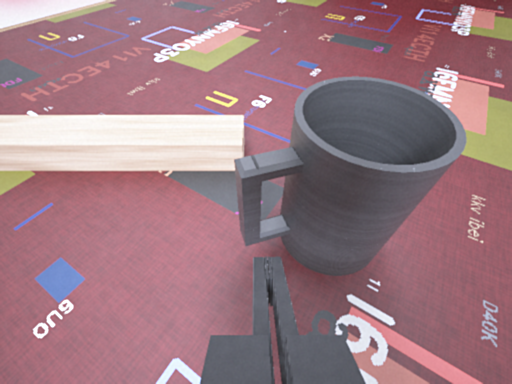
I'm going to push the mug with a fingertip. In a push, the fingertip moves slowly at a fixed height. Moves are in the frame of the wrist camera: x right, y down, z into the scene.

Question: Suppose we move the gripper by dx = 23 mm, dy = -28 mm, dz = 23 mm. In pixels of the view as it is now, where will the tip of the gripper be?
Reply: (305, 207)

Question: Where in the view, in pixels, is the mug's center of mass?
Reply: (332, 194)

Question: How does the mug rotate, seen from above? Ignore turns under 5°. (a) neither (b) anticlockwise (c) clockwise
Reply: c
